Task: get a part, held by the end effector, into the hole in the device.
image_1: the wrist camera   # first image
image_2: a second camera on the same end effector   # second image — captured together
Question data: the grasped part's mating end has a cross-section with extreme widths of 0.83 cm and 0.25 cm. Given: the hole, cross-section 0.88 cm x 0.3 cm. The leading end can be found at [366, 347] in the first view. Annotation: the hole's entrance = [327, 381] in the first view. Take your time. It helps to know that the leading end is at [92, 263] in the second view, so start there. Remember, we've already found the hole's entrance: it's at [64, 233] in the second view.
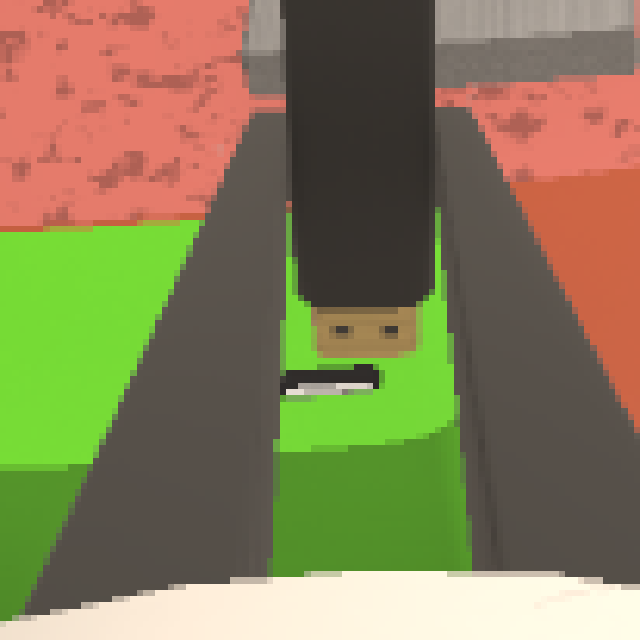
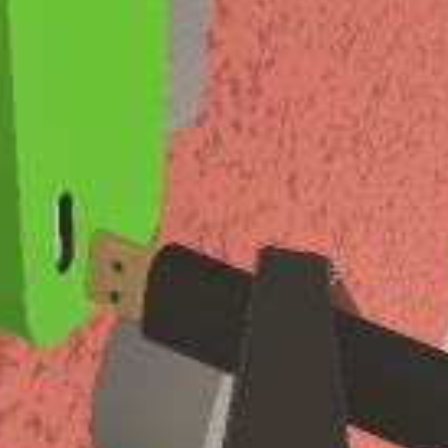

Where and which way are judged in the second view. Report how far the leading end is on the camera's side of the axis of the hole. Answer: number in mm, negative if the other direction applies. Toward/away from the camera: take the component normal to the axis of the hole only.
-3.0
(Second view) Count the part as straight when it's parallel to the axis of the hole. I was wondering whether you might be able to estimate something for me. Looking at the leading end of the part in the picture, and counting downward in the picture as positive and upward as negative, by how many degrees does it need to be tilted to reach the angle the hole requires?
+5°
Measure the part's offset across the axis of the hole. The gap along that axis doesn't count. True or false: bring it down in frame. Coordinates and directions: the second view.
False
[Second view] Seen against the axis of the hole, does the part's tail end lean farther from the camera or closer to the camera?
farther
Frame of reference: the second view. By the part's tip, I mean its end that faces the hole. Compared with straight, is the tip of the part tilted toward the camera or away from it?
The tip is tilted 3° toward the camera.
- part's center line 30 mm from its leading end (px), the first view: [359, 58]
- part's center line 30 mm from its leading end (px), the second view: [374, 379]
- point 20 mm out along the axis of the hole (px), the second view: [255, 292]
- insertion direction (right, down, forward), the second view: [-0.93, -0.29, 0.23]
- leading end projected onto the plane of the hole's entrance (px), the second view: [72, 256]
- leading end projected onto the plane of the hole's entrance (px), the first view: [369, 366]
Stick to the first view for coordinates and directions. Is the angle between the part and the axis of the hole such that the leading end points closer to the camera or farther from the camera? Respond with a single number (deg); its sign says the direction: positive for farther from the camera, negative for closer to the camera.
1
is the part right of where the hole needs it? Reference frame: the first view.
yes
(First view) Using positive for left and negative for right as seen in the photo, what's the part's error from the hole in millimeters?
-3.5 mm
